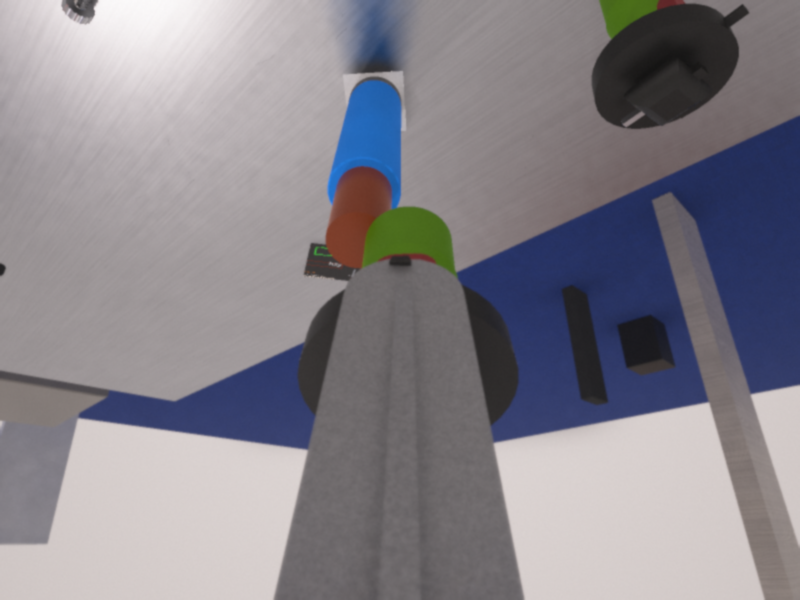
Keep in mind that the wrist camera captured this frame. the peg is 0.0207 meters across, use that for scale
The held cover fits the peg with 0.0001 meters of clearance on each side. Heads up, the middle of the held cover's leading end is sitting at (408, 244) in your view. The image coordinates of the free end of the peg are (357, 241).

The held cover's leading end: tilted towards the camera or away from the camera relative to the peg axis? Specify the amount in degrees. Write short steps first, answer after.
If it were straight, the held cover would be seen about 31° from end-on
It's seen about 33° from end-on
Its tail end leans 33 - 31 = 2° away from the camera, so its leading end points towards the camera
Final answer: towards, 2°
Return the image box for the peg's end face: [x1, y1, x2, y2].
[325, 212, 390, 268]
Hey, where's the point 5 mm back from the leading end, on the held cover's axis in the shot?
(408, 253)
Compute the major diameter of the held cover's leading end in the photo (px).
86 px
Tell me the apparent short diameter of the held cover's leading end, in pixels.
73 px
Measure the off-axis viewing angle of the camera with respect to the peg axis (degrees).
31°
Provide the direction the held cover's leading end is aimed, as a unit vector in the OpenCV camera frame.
[0.01, -0.63, 0.77]
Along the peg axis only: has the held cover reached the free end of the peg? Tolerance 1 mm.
yes
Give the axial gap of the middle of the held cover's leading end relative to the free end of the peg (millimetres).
0.6 mm
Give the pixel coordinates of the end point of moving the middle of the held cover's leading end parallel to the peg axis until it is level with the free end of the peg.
(408, 243)
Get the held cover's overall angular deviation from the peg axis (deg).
2°
